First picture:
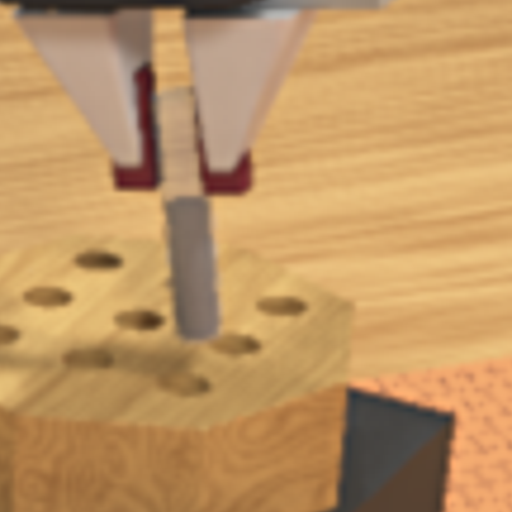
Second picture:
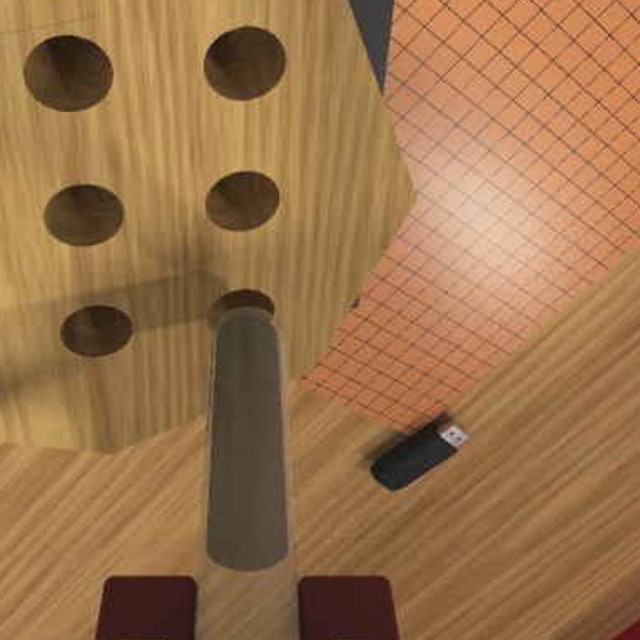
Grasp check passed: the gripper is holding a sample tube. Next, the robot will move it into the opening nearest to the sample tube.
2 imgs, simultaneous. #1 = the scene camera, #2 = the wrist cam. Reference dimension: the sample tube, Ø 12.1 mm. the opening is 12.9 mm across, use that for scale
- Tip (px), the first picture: (199, 335)
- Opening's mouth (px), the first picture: (184, 384)
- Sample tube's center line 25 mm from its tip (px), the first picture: (190, 234)
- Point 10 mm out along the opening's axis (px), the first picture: (186, 345)
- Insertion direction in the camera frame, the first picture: [0.01, 0.81, 0.59]
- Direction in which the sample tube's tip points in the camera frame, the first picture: [0.14, 0.84, 0.52]
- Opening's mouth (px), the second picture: (240, 315)
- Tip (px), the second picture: (247, 330)
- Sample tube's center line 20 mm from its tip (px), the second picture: (247, 447)
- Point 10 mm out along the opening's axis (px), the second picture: (249, 361)
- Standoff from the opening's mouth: 10 mm
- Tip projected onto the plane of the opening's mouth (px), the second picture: (239, 286)
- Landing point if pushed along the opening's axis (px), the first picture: (196, 373)

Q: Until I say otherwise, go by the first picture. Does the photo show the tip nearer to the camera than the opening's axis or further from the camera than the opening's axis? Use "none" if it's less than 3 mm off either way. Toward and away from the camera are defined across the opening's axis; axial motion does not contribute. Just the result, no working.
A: Further

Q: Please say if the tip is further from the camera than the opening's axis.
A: Yes

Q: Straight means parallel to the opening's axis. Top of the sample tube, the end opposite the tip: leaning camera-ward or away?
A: Away

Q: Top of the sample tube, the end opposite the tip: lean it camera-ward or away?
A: Camera-ward

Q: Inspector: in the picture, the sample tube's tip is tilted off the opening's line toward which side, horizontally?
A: Right

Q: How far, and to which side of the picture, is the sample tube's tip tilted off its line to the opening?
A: 8° to the right

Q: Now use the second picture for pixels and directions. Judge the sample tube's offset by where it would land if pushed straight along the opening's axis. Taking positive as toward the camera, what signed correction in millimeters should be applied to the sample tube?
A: -7 mm

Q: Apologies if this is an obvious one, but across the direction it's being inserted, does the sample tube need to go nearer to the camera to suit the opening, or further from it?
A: further
